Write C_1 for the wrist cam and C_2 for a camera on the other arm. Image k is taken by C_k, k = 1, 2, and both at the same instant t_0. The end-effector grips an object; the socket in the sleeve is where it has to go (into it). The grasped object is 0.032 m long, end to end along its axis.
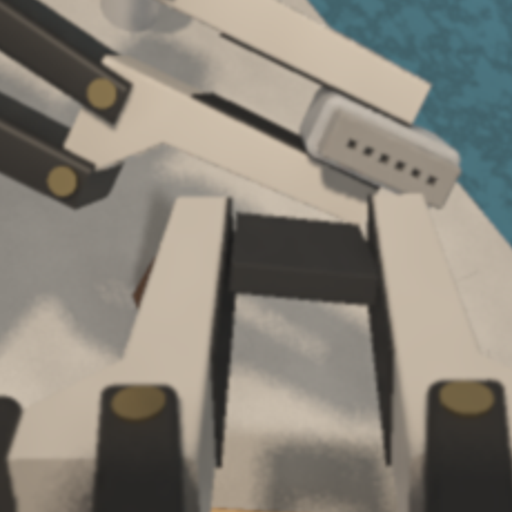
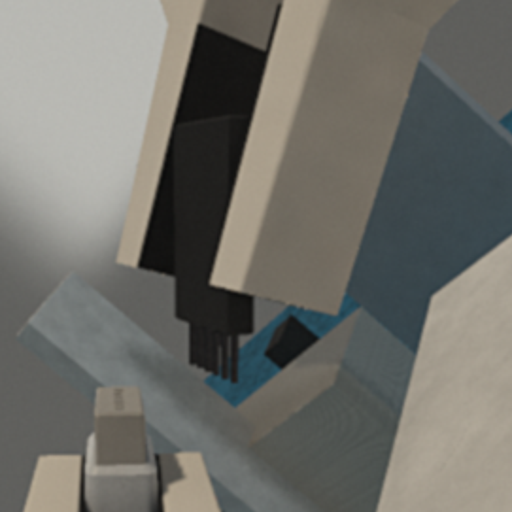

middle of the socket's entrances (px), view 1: [392, 163]
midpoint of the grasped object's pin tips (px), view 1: [294, 219]
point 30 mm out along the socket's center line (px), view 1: [434, 211]
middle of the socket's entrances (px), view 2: [119, 398]
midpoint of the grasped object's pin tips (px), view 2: [212, 373]
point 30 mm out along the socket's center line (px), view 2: [114, 183]
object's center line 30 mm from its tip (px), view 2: [212, 135]
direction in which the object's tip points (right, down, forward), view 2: [0.02, 0.98, 0.22]
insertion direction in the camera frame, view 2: [0.02, 0.98, 0.18]
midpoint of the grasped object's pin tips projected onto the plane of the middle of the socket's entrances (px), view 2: [212, 411]
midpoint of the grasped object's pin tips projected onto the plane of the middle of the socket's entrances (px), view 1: [292, 211]

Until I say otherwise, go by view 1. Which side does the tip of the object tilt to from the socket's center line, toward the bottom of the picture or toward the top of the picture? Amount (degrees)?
down, 1 degree

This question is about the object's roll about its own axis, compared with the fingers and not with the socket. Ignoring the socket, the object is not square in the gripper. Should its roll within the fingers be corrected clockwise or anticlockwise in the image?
Anticlockwise

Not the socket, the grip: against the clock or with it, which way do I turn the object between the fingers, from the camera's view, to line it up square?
against

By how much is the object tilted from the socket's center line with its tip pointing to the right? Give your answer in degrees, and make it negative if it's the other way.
2

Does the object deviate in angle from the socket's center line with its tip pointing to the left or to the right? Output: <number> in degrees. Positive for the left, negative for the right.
-2

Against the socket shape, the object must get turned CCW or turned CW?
CW

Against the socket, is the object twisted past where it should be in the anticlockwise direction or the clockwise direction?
anticlockwise

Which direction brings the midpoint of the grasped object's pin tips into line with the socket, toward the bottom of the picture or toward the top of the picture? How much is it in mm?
up, 7 mm

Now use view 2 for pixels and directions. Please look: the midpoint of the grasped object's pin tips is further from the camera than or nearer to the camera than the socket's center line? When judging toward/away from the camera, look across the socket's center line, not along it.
nearer

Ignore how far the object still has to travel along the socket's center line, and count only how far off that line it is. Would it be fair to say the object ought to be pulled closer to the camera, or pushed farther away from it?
pushed
